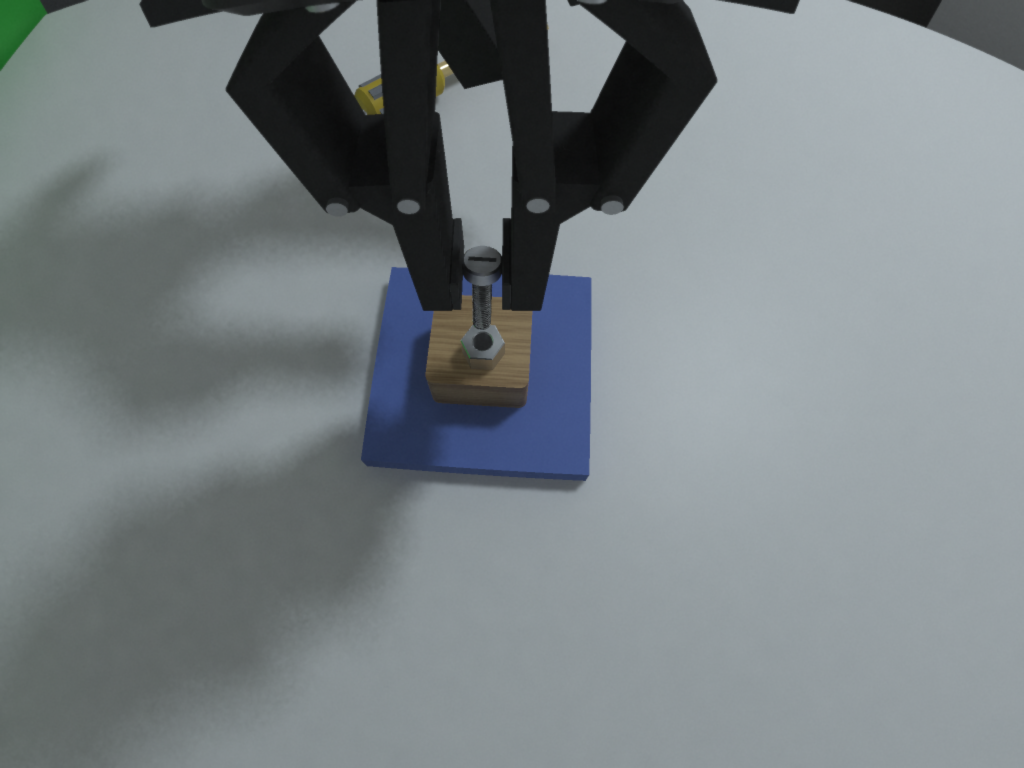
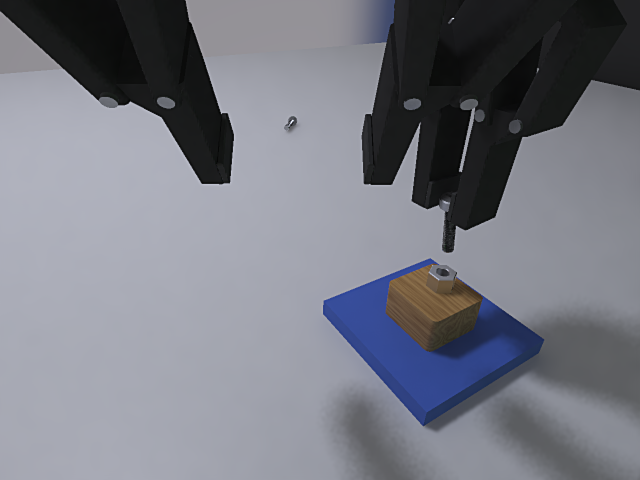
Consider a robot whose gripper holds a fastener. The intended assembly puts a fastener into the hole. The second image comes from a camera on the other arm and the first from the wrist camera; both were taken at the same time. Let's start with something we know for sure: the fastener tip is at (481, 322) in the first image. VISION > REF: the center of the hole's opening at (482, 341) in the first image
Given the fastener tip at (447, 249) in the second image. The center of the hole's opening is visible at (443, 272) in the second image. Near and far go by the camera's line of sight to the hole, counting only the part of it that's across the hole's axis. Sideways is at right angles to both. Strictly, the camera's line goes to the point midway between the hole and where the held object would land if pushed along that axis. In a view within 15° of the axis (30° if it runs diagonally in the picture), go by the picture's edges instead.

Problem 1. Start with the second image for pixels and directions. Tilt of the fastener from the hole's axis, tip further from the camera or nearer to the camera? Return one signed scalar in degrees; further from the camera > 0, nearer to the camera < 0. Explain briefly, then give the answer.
If it were straight, the fastener would be seen about 57° from end-on
It's seen about 53° from end-on
Its rear end leans 57 - 53 = 4° nearer to the camera, so its tip points further from the camera
=> 4

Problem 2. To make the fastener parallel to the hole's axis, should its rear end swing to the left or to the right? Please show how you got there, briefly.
Tip at (447, 249)
10 mm back along its center line: (449, 233)
If it were straight, that would be at (451, 233)
The difference has a component of 2.1 px to the left
At about 2.1 px/mm, that's 2.1 / 2.1 = 1.0 mm
Its rear end leans asin(1.0 / 10) = 6° that way, so its tip points to the right
=> Right

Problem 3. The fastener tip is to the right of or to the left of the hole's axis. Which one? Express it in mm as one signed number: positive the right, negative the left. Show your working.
Tip at (447, 249), hole at (443, 272)
Gap along the axis ≈ 14.0 mm
Pushed straight in, it lands at (442, 271)
Its miss has a component of 0.2 px to the left
Scale that way ≈ 1.98 px/mm
Offset = 0.2 / 1.98 = 0.1 mm
=> -0.1

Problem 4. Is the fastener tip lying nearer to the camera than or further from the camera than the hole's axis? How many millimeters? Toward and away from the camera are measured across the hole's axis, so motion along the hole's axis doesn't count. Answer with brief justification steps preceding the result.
The second image: tip at (447, 249), hole at (443, 272)
The first image: tip at (481, 322), hole at (482, 341)
Let g be the gap along the axis, d the offset away from the second image's camera, and s the offset to the right in the second image
s ≈ -0.1 mm
In the second image it looks 11.6 mm out along the axis: 0.81 g + 0.58 d = 11.6
In the first image it looks 5.9 mm out along the axis: 0.43 g - 0.79 d - 0.43 s = 5.9
Solving: g = 14.1 mm, d = 0.3 mm
=> 0.3 mm further
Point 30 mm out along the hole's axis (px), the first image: (479, 297)
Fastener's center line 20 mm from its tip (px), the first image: (482, 283)
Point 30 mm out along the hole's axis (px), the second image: (453, 223)
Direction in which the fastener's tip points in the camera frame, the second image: [0.11, 0.81, 0.58]
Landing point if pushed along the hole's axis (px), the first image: (483, 341)
